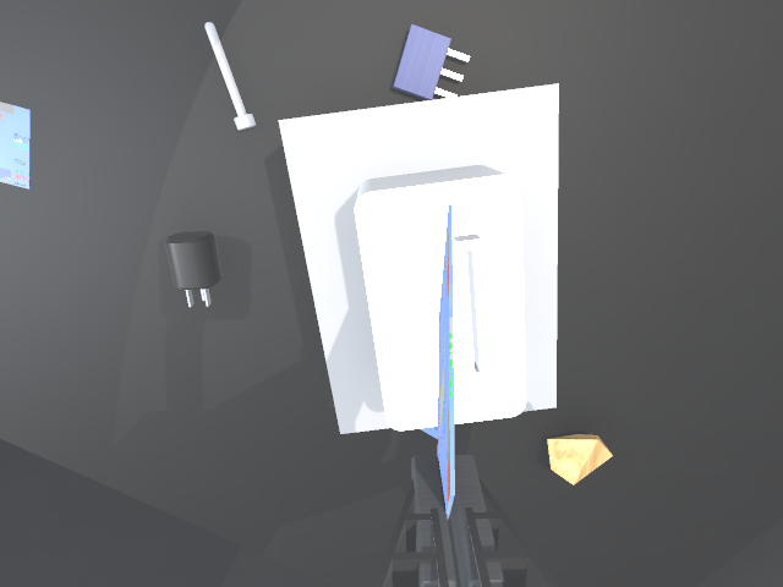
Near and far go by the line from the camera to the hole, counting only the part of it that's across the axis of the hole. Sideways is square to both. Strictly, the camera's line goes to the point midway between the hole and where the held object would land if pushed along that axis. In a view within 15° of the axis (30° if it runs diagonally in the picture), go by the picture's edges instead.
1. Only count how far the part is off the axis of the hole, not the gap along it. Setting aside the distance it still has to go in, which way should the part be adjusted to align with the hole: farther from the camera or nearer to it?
Farther
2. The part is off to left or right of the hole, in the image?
Left
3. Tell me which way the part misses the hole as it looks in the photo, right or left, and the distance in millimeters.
Left, 1.5 millimeters
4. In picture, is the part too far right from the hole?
No
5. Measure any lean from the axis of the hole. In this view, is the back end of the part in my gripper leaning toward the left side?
Yes
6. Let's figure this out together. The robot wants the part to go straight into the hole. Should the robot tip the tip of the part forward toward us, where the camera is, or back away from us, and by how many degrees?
Back away from us, 23.2 degrees.
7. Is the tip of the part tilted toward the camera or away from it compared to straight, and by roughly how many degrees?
Toward the camera, 23.2°
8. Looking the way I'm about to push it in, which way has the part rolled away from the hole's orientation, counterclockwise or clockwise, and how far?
Clockwise, 6.1°.
